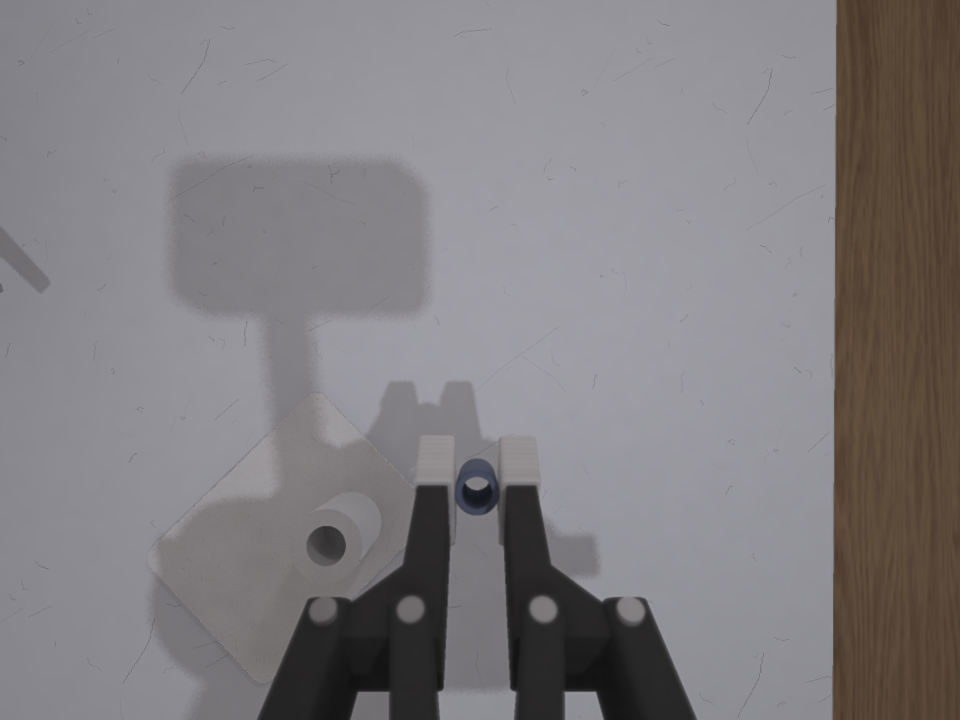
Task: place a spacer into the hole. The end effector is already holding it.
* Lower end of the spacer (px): [477, 476]
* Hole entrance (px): [326, 545]
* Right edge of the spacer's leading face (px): [495, 476]
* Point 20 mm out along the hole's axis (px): [304, 565]
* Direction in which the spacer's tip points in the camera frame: [0.00, 0.08, 1.00]
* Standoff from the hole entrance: 5.8 mm
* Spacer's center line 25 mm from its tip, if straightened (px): [477, 490]
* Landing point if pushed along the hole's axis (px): [477, 474]
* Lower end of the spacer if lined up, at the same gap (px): [320, 551]
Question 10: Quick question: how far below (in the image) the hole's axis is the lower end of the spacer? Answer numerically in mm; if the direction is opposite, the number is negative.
-20.3
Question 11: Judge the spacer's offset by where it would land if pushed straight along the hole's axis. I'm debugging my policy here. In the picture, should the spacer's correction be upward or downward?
Downward
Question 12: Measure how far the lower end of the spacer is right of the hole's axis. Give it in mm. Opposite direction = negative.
+43.3
